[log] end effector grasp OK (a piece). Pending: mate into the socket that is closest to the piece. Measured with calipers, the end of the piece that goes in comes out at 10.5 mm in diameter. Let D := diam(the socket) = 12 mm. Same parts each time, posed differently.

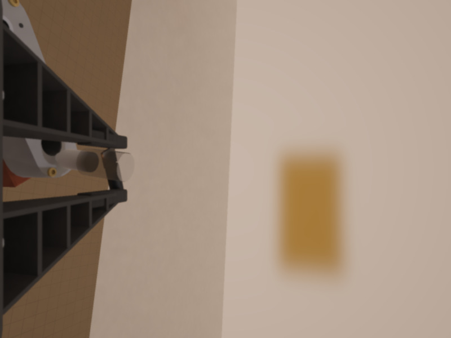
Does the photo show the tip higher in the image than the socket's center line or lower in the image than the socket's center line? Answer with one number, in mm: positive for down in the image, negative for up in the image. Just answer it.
7.2

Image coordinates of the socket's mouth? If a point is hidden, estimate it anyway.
(51, 143)

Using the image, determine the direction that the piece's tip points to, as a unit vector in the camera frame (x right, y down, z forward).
[-0.96, -0.13, 0.25]

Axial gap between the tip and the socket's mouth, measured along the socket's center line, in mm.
2.7 mm

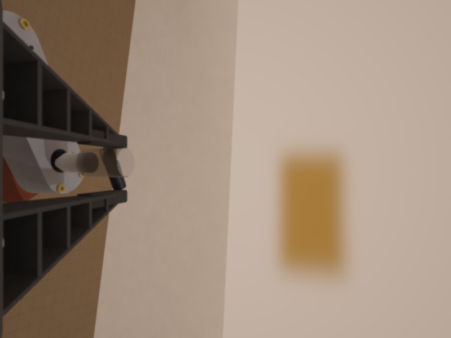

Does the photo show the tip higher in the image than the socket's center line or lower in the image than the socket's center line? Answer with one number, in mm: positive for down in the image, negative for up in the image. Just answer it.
1.1

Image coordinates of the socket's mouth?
(60, 160)

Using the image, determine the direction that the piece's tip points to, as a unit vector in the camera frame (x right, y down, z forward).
[-0.97, 0.00, 0.25]

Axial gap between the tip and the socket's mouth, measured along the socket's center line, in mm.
0.7 mm

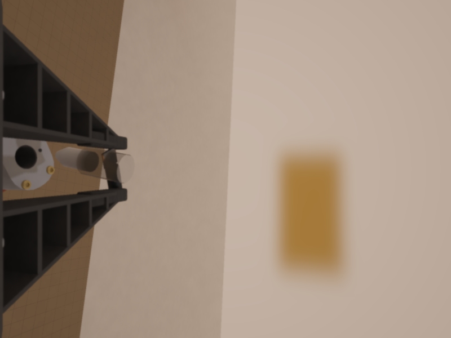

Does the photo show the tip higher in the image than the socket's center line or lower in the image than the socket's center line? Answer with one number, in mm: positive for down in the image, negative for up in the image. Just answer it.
-0.8

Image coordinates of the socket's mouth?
(26, 157)

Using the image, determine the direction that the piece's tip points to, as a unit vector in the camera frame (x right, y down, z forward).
[-0.96, -0.18, 0.23]

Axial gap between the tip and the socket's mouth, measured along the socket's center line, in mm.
19.1 mm
